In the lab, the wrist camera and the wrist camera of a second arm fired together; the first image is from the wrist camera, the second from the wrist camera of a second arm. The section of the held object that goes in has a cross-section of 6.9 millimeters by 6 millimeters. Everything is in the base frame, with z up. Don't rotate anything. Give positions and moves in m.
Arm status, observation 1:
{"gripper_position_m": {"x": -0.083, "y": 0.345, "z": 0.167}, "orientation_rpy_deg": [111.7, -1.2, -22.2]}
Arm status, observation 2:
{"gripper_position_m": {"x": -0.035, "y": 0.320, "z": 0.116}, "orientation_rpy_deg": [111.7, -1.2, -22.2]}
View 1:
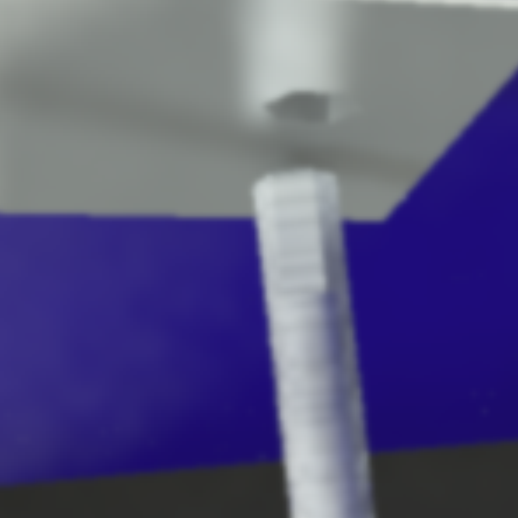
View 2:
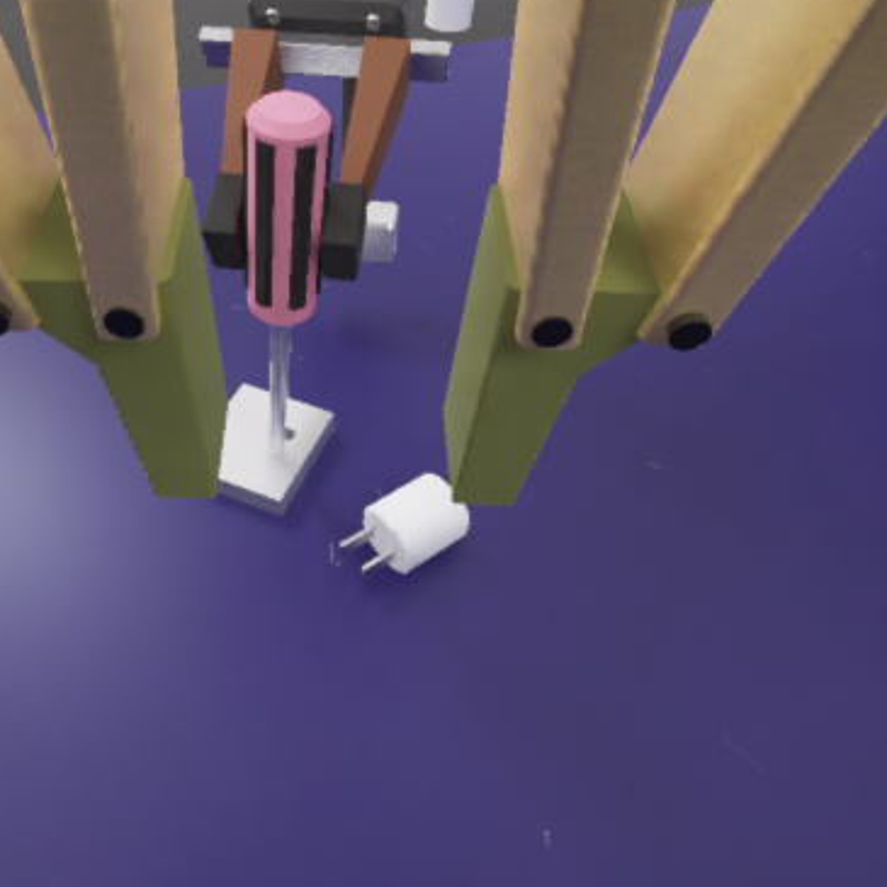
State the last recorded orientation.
[111.7, -1.2, -22.2]

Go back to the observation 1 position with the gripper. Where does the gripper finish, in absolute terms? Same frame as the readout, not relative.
{"x": -0.083, "y": 0.345, "z": 0.167}
